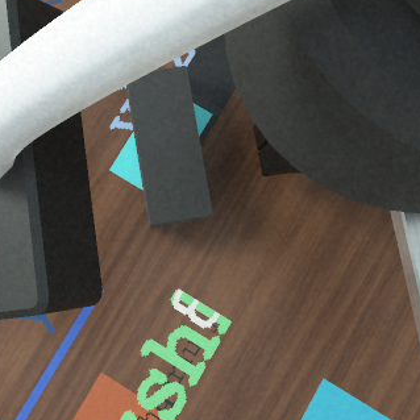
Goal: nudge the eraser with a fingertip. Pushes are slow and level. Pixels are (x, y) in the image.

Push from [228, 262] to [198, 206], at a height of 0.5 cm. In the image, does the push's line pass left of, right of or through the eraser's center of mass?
Through it

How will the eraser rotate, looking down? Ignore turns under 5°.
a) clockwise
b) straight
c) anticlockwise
b
